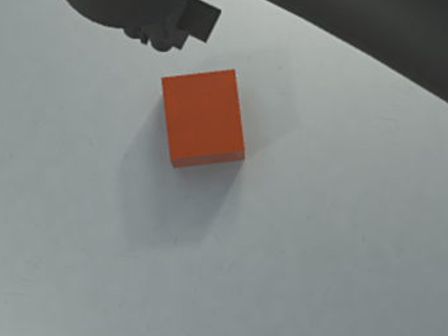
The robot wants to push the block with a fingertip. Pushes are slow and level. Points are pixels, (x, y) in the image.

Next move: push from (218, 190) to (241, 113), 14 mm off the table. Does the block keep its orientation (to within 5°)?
No
